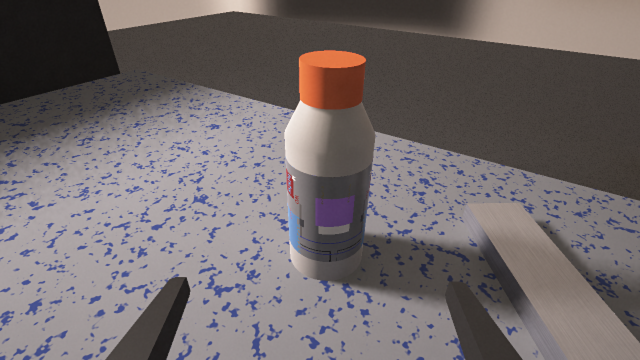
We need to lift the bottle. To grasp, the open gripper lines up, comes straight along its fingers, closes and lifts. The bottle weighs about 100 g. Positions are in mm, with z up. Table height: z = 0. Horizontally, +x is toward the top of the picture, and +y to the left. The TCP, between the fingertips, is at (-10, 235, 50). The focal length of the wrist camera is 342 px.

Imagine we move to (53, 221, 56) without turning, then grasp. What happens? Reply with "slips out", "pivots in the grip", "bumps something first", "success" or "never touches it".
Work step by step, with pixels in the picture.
Open fingertips: (252, 176) and (437, 179)
Their height above the table: 56 mm
Way in: clear.
The fingers overlap it by 19 mm from their tips.
Width at the pads: 42 mm
Once gripped, the pads press on it about 10° from head-on.
Weight: about 100 g
Center of mass: (328, 184)
The pads can hold that.
Answer: success

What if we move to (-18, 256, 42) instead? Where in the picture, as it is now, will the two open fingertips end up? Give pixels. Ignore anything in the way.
(125, 315) and (388, 319)

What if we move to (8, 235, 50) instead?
(202, 249) and (433, 252)

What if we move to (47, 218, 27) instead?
(261, 227) and (435, 230)
